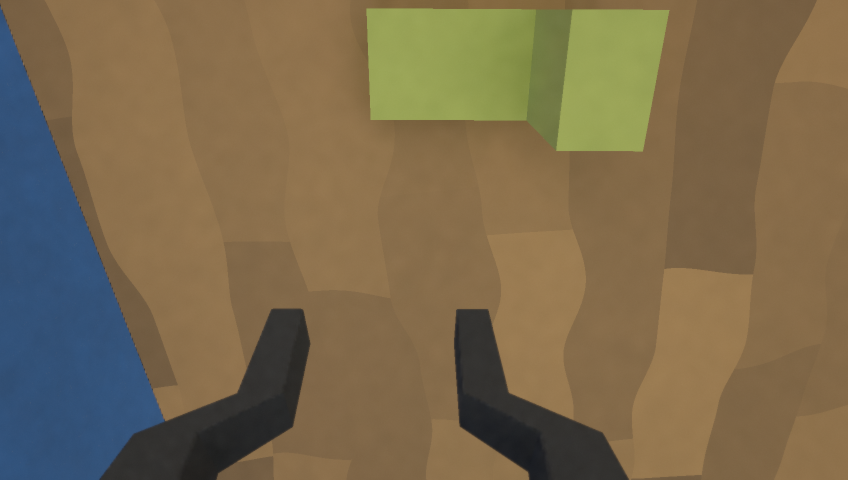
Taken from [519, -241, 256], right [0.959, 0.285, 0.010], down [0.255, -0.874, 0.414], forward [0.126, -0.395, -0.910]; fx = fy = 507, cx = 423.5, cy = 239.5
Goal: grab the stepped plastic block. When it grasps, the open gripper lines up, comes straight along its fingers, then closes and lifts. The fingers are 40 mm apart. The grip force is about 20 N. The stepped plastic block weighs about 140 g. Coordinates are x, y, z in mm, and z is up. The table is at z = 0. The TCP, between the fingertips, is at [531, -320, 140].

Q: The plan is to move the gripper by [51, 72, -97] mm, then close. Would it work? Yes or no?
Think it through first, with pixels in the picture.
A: Open fingertips: [515, 74] and [615, 75]
Their height above the table: 44 mm
Way in: a finger hits the stepped plastic block at [647, 126].
Answer: No

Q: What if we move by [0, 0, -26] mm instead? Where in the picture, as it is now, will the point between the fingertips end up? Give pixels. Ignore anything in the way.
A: [386, 280]
